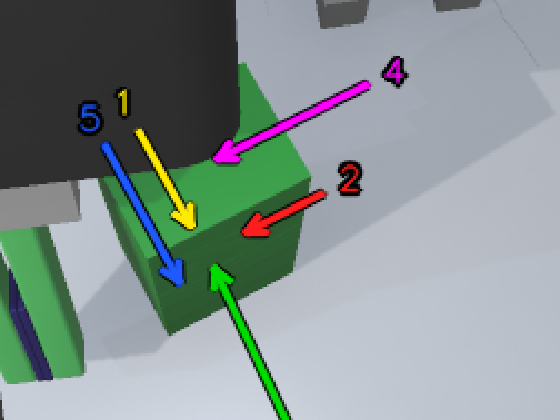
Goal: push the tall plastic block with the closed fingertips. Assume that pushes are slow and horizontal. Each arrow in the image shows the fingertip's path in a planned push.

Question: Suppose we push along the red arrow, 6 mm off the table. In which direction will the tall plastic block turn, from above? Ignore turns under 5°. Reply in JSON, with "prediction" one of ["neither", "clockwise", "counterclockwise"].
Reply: {"prediction": "neither"}
